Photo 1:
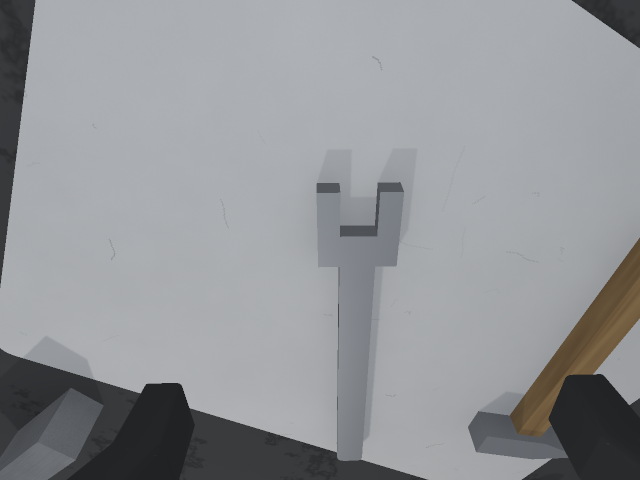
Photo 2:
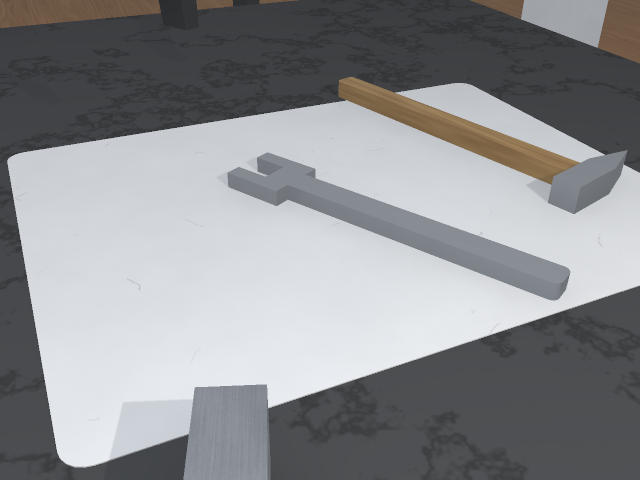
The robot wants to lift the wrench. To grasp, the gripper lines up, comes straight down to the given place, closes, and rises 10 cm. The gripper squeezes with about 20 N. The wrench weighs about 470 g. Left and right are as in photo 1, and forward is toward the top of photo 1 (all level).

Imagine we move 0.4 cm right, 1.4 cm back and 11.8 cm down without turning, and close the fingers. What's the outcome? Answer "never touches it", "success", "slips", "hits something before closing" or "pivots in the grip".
pivots in the grip

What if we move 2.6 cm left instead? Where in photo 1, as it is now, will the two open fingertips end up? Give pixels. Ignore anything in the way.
[96, 405] and [462, 398]

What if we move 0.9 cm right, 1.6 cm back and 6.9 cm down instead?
[259, 292] and [490, 286]
